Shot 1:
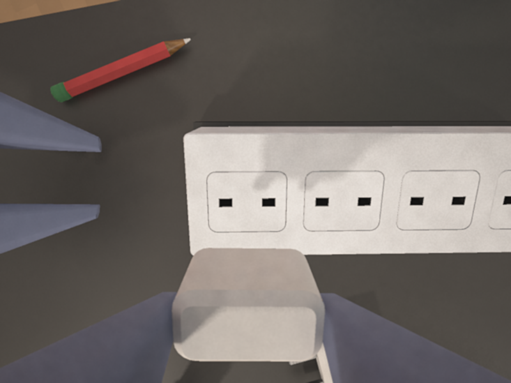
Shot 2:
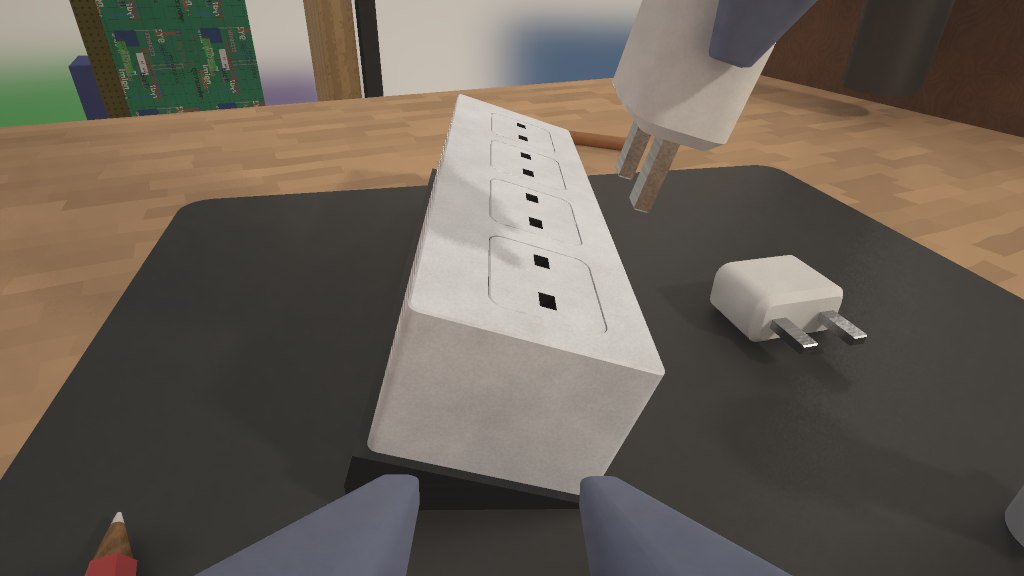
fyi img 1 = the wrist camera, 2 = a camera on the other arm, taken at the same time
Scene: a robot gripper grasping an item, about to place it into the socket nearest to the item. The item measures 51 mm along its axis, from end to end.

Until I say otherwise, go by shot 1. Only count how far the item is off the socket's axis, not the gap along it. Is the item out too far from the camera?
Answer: Yes
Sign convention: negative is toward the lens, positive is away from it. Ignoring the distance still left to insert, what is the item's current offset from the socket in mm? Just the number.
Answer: 12
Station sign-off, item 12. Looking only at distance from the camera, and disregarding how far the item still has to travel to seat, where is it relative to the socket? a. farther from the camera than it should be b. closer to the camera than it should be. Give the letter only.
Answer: a
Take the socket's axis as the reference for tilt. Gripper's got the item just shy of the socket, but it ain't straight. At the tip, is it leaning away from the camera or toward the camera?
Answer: Away
